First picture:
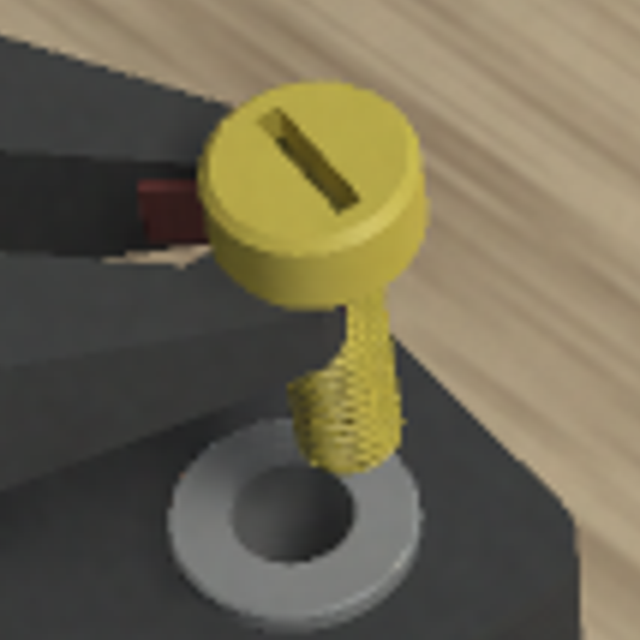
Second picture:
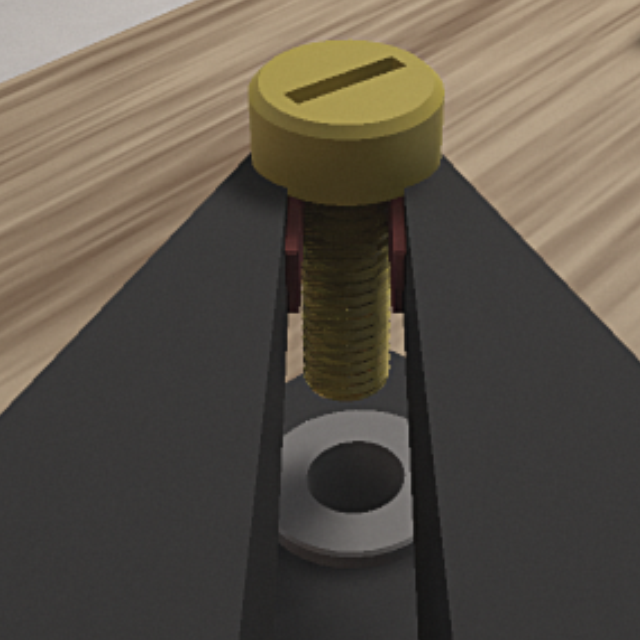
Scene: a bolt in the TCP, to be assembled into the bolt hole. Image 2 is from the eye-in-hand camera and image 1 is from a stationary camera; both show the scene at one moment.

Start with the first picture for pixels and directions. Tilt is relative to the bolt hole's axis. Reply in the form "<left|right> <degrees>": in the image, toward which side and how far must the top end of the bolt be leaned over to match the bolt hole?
right 2
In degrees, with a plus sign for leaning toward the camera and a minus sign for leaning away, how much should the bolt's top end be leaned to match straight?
-3°
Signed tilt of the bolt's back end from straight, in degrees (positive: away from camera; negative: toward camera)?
-3°
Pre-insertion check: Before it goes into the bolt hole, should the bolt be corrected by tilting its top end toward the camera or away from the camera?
Its top end should be tilted 3° away from the camera.
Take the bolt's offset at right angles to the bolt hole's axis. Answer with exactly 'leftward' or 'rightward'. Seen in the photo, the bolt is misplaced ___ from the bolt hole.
rightward
